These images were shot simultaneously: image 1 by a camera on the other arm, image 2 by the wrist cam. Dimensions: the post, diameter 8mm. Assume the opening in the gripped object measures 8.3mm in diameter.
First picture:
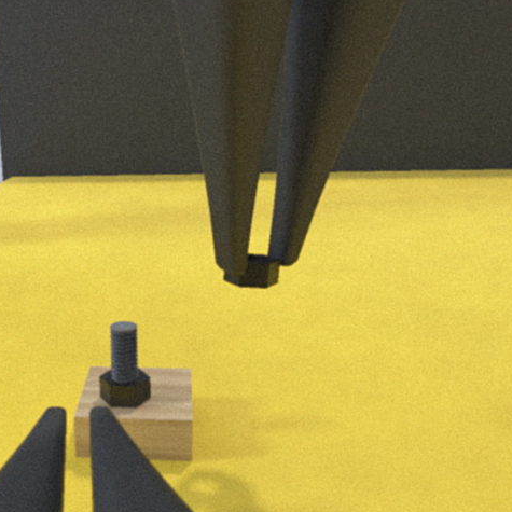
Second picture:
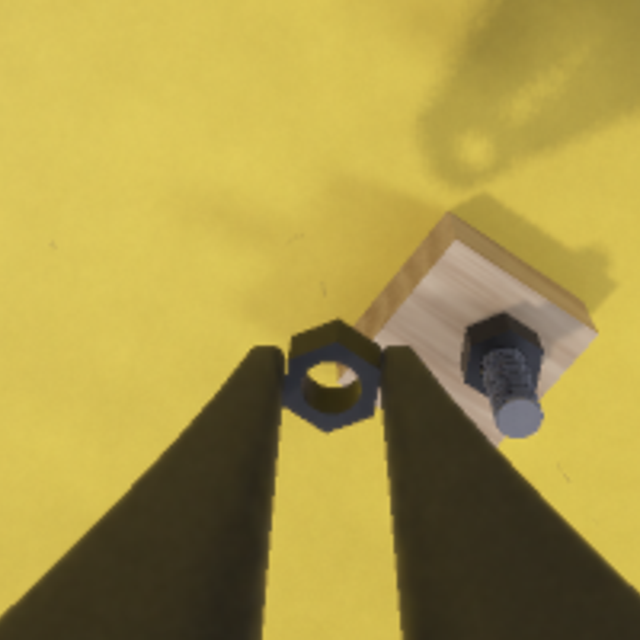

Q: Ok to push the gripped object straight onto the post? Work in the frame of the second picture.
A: No. Swing the gripped object's rear end 3.8° right, pivoting on its leading end. Shift the gripped object 26 mm right and 23 mm farther from the camera. Then guide it straight on.
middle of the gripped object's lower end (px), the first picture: x=250, y=282
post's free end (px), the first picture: x=123, y=325
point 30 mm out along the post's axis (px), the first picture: x=121, y=219
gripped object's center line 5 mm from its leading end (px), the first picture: x=252, y=264
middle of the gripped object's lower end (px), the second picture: x=333, y=362
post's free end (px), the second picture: x=519, y=419
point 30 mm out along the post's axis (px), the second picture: x=558, y=548
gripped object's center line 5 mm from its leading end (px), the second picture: x=331, y=381
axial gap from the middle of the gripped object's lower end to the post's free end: 12 mm
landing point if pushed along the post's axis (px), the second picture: x=332, y=321
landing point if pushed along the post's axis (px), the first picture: x=249, y=323
